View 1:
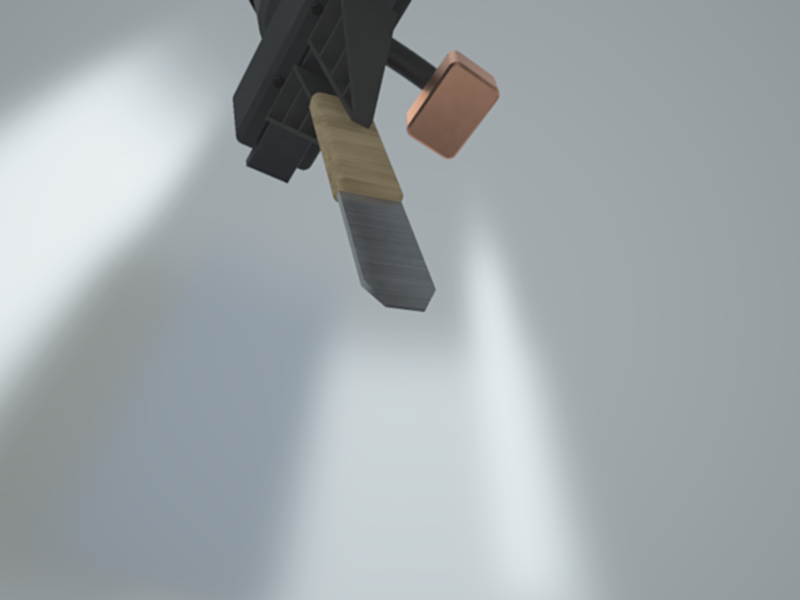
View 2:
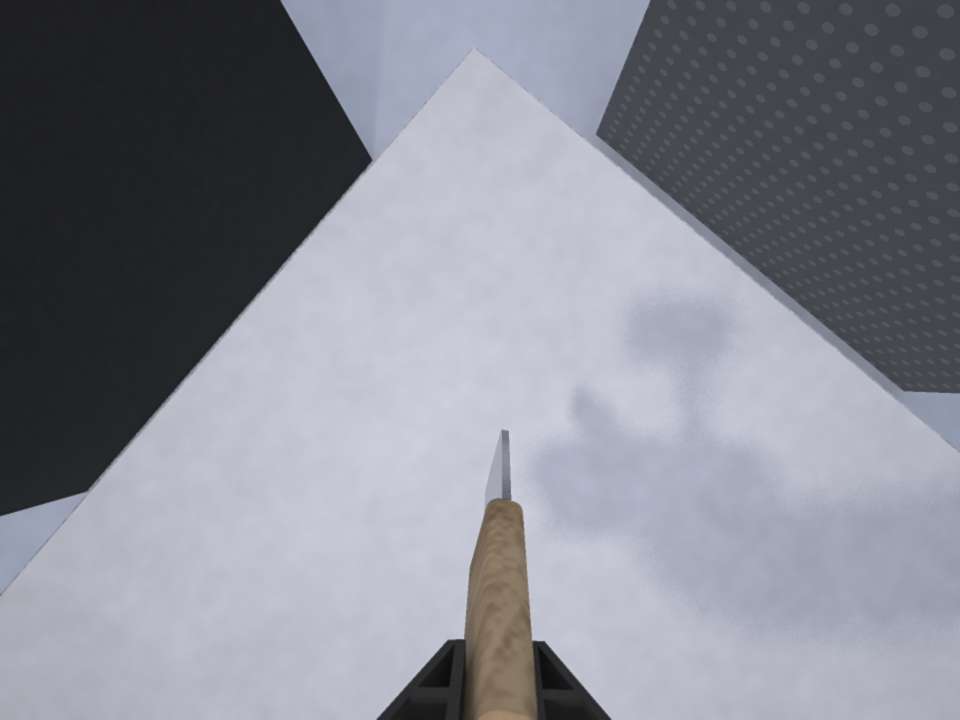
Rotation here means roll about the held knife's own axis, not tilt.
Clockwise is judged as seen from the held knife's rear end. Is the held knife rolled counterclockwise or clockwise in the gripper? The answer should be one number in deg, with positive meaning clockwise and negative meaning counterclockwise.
13.5
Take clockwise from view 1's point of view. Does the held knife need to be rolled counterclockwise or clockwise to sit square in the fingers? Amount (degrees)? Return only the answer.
clockwise, 13.5 degrees
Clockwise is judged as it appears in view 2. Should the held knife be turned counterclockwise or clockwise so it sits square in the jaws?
counterclockwise
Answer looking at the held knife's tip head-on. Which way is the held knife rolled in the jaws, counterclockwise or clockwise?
counterclockwise
